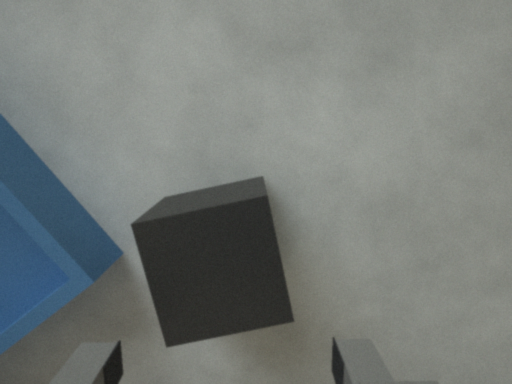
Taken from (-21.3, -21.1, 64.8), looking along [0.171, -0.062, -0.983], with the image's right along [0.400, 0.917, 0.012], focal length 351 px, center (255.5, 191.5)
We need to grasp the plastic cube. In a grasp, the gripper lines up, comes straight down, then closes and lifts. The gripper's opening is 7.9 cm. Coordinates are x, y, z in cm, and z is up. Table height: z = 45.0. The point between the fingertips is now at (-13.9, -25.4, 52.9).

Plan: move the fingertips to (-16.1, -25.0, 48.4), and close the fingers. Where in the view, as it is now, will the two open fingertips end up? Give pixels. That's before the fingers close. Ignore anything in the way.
(141, 258) and (302, 256)

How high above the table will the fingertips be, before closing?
3.4 cm

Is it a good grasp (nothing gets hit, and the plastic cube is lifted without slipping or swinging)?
Yes

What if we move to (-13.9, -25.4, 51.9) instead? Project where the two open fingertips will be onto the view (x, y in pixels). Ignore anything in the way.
(130, 341) and (326, 339)

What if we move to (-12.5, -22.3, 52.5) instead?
(212, 353) and (415, 350)

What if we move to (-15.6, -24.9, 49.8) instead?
(140, 278) and (314, 276)
